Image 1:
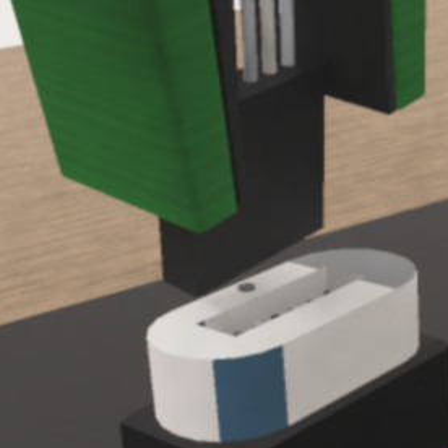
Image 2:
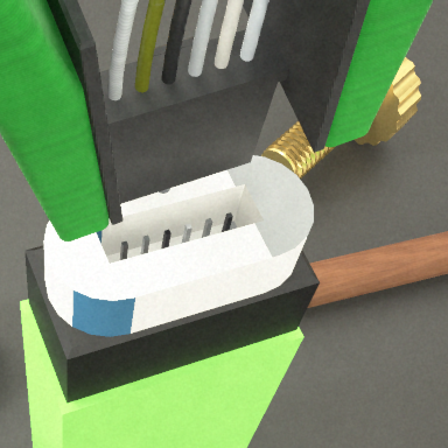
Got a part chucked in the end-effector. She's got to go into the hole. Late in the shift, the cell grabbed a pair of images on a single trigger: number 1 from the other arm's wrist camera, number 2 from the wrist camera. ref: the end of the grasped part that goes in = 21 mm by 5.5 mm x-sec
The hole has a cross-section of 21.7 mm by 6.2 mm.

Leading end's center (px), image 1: [246, 255]
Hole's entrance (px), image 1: [283, 299]
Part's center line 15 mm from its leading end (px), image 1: [242, 137]
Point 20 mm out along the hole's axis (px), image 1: [271, 127]
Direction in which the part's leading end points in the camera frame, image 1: [0.00, 0.85, 0.53]
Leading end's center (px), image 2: [167, 169]
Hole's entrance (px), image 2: [179, 222]
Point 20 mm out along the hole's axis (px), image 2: [200, 116]
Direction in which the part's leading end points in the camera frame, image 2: [-0.09, 0.27, 0.96]
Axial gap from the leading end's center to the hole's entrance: 4 mm
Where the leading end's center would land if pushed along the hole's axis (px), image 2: [164, 189]
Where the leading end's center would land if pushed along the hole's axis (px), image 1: [249, 289]
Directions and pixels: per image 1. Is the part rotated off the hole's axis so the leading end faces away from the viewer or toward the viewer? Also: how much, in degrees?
11 degrees away
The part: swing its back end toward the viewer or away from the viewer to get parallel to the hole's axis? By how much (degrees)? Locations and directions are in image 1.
11 degrees away
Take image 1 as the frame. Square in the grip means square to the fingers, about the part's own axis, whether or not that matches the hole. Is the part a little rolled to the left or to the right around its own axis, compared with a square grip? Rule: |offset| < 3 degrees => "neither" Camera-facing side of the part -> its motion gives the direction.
neither
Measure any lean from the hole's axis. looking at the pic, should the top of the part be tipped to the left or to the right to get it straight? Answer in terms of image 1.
left
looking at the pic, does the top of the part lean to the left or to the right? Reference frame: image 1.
right
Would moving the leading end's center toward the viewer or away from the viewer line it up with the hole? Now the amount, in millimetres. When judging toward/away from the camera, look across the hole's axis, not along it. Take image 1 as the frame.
4 mm toward
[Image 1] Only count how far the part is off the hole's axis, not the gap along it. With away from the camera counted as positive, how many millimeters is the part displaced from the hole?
4 mm
